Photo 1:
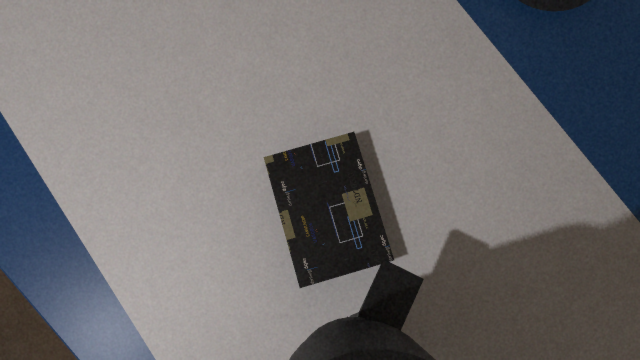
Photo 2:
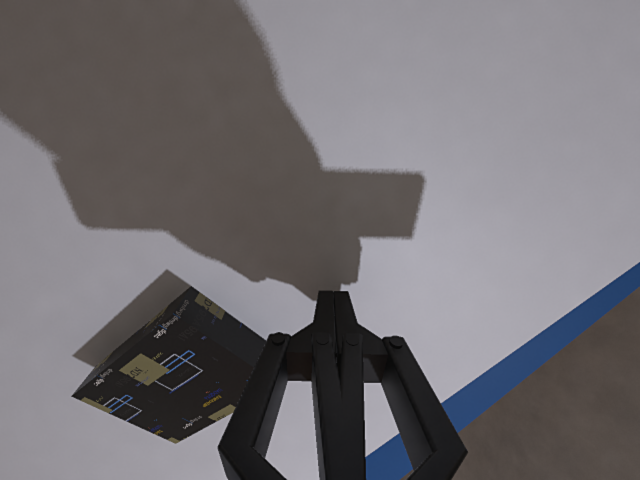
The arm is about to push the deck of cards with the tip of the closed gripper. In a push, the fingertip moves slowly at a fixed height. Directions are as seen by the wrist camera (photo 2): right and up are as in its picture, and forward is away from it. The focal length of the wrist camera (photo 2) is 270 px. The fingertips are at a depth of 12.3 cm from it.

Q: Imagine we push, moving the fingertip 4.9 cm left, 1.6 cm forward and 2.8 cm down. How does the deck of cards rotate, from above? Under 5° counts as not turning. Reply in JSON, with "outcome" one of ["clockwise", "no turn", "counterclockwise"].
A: {"outcome": "no turn"}
